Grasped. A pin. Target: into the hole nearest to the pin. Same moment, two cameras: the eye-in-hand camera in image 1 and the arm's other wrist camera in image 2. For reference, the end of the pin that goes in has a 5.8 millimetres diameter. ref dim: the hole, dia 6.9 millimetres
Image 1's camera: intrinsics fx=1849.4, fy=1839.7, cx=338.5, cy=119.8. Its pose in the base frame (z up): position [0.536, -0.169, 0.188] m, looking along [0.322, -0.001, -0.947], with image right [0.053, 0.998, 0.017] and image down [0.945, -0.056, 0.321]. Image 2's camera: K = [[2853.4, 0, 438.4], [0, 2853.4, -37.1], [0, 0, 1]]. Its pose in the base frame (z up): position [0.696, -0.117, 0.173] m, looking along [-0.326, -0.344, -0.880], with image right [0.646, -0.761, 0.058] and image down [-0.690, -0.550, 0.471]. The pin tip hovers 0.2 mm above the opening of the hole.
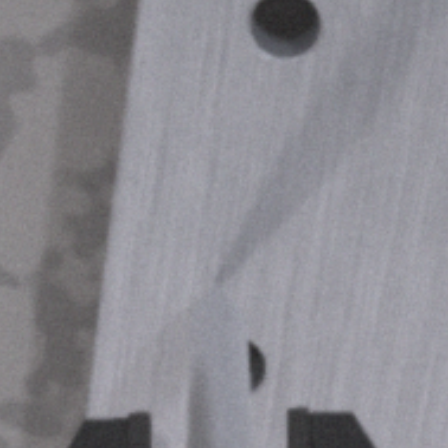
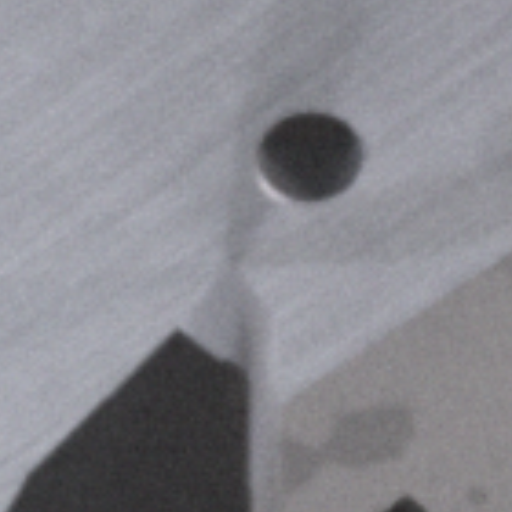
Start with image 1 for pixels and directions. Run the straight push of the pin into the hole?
Not yet. Tilt the pin's tail end 3.5° to the left and 3.9° nearer to the camera, pivoting on its tip. Move the pin 2.5 mm to the right and 9.3 mm further from the camera. Then push it straight in.
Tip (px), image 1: (216, 285)
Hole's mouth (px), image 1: (232, 368)
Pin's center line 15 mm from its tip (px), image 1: (217, 359)
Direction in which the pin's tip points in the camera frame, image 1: [-0.07, -0.39, 0.92]
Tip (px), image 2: (230, 266)
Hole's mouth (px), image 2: (310, 160)
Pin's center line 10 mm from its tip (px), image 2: (230, 342)
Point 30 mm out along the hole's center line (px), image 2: (320, 444)
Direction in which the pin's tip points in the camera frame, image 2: [-0.07, -0.39, 0.92]
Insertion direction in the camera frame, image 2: [-0.06, -0.47, 0.88]
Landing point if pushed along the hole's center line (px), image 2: (230, 264)
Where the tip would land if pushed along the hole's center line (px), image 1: (216, 284)
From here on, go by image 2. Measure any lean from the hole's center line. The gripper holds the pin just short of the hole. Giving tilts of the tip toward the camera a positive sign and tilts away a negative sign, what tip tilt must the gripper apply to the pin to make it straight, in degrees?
+5.2°
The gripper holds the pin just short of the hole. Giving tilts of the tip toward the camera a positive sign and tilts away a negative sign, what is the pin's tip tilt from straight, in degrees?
-5.2°
